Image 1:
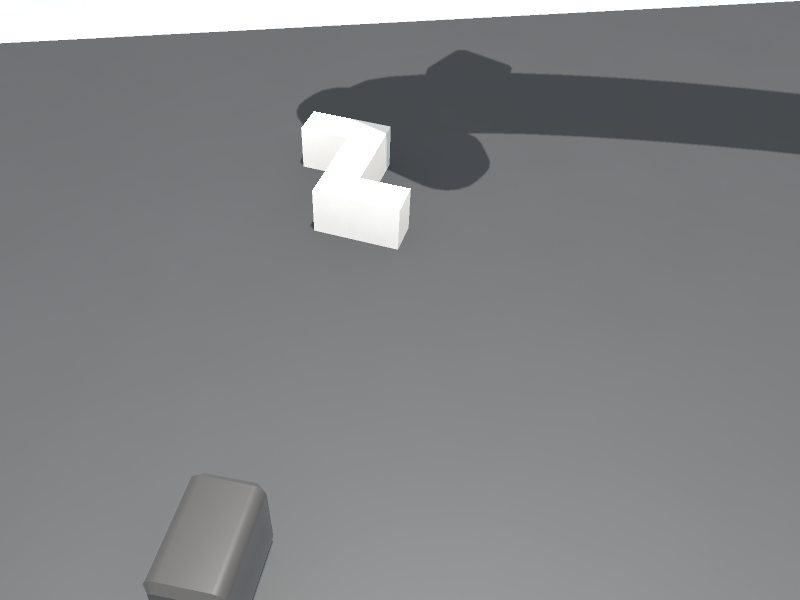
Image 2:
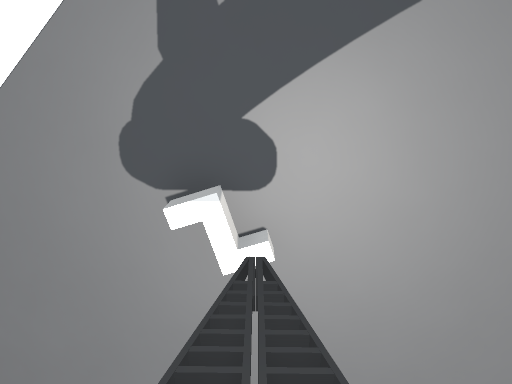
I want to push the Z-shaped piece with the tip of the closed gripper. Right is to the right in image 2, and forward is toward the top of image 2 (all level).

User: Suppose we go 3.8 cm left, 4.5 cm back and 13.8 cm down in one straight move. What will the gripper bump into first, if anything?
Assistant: The Z-shaped piece
